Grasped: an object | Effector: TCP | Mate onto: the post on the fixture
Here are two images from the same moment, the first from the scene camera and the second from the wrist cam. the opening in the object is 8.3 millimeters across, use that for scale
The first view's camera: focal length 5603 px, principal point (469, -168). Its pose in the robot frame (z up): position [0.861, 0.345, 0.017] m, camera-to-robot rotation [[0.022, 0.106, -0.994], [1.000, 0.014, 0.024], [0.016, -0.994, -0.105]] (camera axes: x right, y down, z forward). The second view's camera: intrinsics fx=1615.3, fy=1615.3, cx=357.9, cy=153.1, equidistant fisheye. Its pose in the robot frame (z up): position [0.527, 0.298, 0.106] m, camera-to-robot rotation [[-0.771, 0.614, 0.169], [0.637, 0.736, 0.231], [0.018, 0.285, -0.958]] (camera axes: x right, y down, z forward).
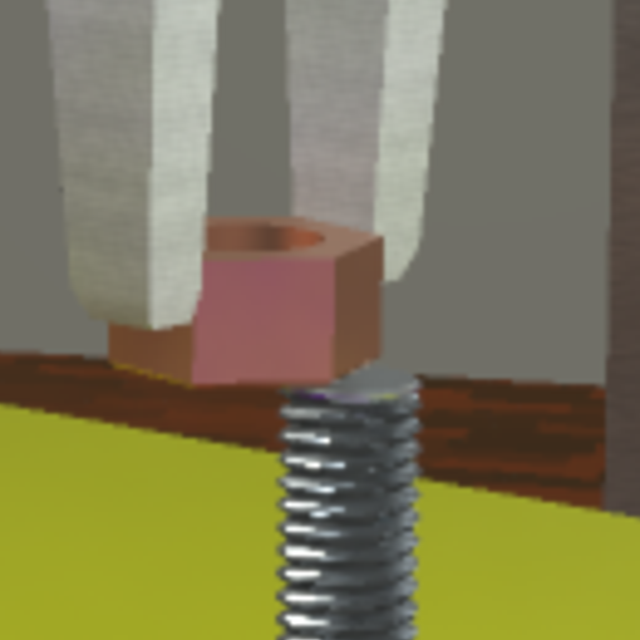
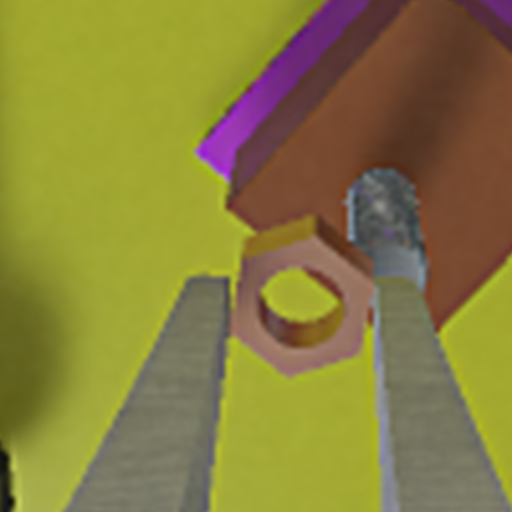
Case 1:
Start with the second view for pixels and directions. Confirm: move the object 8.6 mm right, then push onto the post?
Yes. It's already straight, so go ahead.
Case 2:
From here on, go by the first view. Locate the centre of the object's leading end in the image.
(245, 363)
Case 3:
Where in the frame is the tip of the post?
(350, 378)
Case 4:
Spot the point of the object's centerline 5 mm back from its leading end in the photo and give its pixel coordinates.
(246, 271)
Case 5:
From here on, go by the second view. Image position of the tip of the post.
(388, 276)
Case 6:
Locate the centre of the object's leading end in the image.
(302, 282)
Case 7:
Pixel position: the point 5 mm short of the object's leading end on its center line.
(301, 301)
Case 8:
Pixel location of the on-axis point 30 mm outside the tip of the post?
(401, 406)
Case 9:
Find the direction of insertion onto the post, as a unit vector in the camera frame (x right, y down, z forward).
[-0.02, -0.29, 0.96]
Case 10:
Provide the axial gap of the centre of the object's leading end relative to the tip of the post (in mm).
2.1 mm
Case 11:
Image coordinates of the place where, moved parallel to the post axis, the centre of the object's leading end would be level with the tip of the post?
(302, 275)
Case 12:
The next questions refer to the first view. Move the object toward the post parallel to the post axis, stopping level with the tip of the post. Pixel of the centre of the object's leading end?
(244, 401)
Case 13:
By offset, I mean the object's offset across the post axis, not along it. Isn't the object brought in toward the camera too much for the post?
Yes
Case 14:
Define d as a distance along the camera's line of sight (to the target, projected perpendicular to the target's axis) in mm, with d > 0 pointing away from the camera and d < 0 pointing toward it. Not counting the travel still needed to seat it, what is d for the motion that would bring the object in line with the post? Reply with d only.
6.5
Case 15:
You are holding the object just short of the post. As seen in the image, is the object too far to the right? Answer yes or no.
No
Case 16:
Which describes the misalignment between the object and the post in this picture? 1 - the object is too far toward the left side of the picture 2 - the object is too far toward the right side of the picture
1
